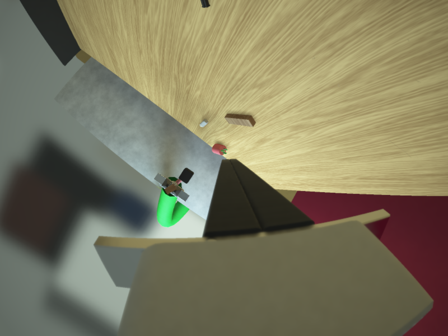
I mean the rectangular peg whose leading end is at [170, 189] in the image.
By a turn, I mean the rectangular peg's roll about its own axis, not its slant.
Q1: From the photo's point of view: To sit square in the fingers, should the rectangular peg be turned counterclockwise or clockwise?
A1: Counterclockwise
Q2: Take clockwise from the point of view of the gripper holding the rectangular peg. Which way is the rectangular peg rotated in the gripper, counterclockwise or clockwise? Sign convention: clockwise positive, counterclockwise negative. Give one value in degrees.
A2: -23
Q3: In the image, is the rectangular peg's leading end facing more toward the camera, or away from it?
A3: Toward
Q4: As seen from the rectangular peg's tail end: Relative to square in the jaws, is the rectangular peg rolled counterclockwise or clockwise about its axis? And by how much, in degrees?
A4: Counterclockwise, 23 degrees
